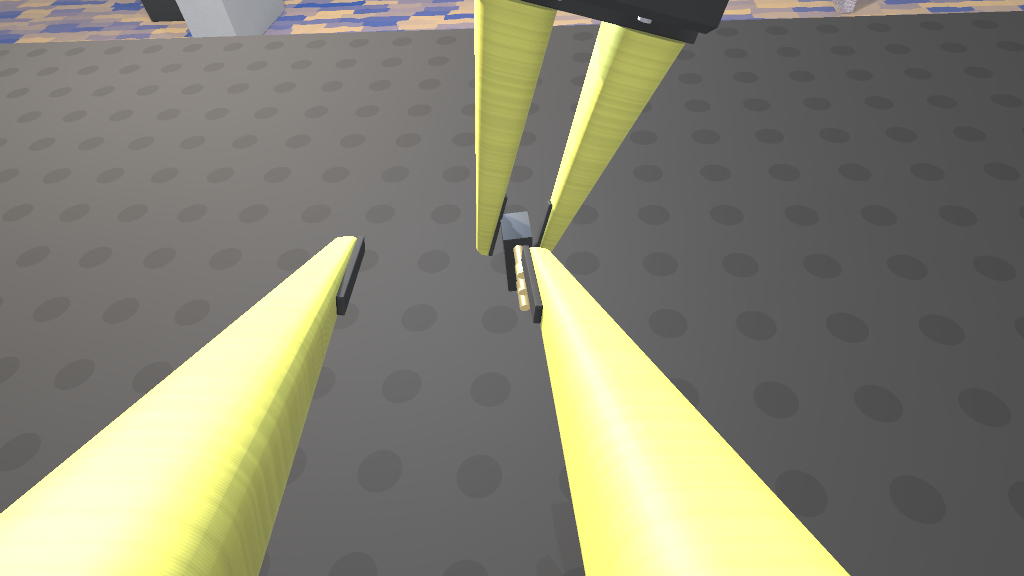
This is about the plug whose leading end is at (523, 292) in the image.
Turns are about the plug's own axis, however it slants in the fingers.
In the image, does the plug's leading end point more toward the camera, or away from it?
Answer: toward

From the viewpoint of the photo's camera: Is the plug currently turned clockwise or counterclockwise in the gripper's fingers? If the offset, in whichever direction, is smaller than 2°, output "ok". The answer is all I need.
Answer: counterclockwise
